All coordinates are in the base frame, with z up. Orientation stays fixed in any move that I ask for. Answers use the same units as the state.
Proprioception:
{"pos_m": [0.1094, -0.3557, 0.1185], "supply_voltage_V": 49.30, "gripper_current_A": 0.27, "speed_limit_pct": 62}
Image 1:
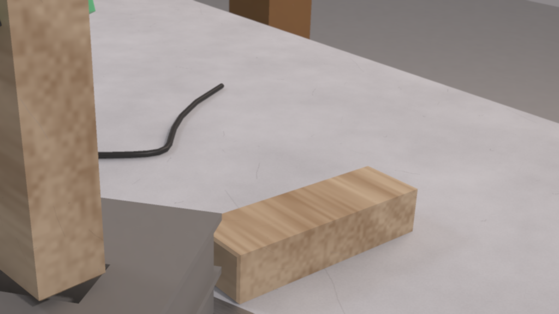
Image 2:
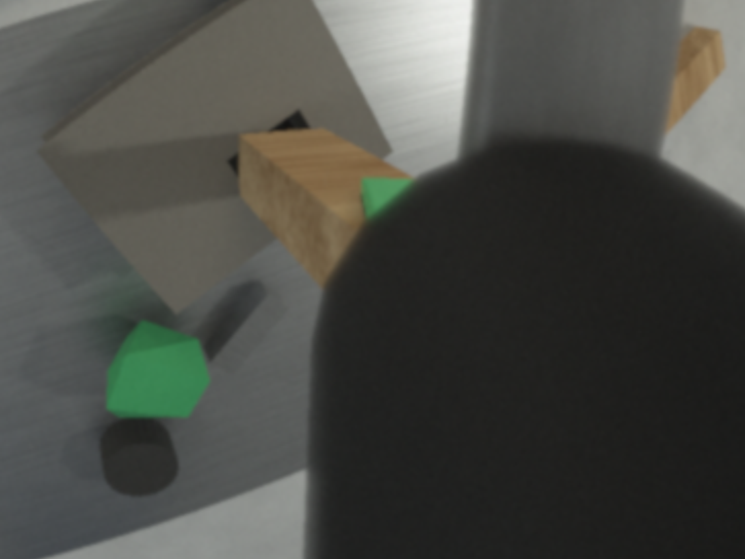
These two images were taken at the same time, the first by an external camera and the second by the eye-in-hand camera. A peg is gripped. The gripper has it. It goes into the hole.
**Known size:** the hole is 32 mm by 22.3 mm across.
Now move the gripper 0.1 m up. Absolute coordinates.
[0.1094, -0.3557, 0.2185]
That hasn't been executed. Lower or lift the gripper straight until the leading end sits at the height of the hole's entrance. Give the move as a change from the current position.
[0.0000, 0.0000, -0.0028]
